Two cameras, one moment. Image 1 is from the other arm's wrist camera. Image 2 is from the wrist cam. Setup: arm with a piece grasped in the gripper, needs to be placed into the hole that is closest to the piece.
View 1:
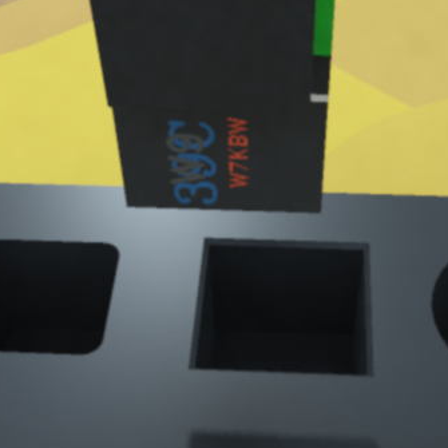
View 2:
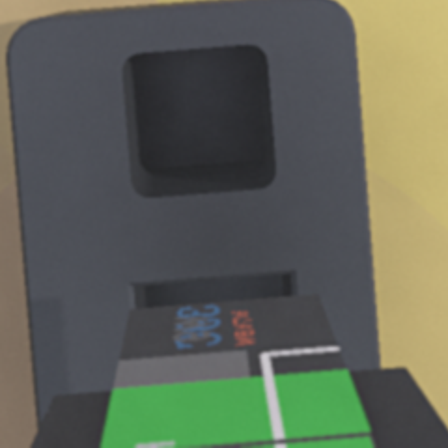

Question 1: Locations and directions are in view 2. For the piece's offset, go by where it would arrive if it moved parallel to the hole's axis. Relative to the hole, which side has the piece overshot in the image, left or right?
Right

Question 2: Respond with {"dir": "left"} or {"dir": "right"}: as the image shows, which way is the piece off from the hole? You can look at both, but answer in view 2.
{"dir": "right"}

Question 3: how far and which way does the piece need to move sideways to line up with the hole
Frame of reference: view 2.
2 mm left

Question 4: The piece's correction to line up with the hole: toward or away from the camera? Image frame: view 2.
Away

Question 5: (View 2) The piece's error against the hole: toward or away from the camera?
Toward

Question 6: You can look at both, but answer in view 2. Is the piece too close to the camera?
Yes.
